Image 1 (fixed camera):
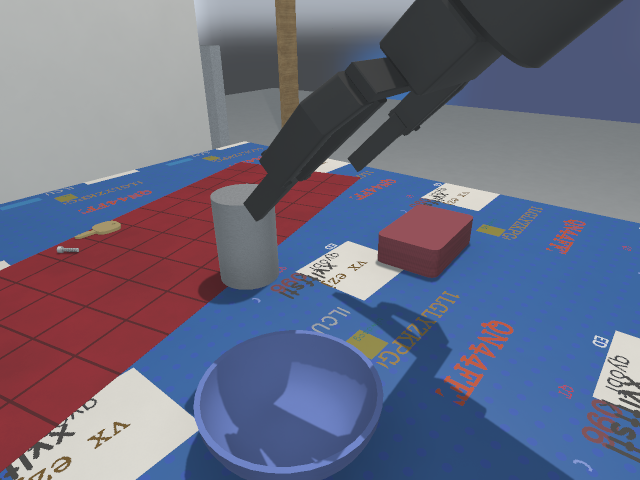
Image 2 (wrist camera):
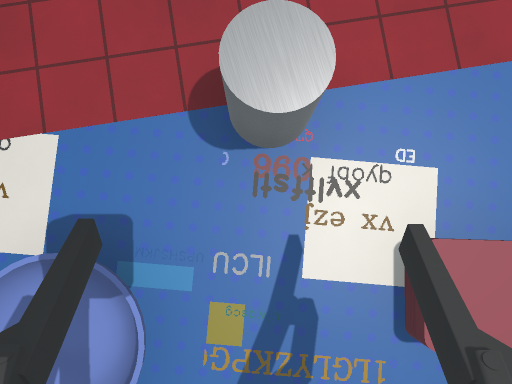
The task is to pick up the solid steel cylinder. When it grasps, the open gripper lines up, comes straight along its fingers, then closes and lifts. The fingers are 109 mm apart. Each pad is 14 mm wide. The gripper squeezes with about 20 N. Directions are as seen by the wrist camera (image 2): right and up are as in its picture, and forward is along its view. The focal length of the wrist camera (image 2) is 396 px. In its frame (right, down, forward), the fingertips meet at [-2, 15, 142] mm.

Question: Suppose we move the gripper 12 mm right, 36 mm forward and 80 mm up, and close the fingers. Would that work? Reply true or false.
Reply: true

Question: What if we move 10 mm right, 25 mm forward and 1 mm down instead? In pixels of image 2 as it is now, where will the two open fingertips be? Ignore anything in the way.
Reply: [145, 227] and [404, 232]

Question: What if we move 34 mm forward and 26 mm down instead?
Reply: [129, 283] and [374, 286]
